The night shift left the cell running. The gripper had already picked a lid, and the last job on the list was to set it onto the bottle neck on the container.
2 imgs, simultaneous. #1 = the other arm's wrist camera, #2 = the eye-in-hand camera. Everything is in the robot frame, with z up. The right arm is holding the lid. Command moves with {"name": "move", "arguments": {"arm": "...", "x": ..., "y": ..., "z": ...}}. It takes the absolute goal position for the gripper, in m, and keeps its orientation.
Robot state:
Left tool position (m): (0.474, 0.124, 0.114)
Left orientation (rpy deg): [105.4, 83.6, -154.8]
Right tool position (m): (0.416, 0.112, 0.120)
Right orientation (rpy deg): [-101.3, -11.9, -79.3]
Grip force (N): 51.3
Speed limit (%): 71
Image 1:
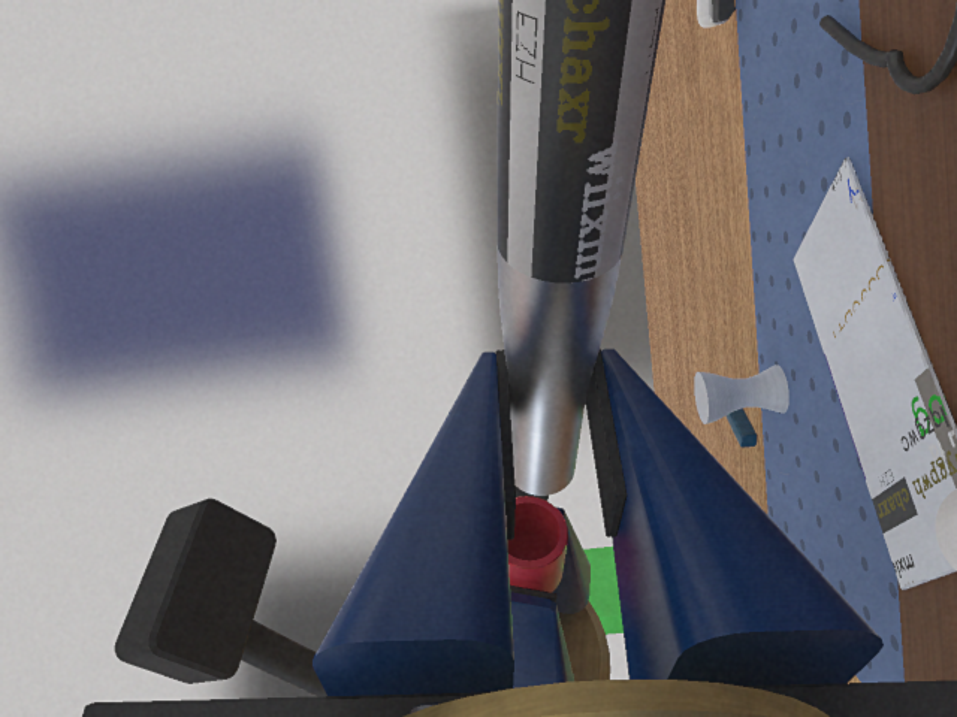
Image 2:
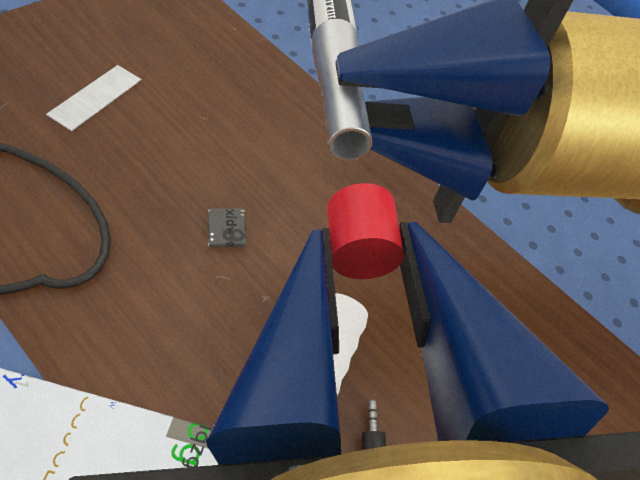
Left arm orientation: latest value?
[105.4, 83.6, -154.8]
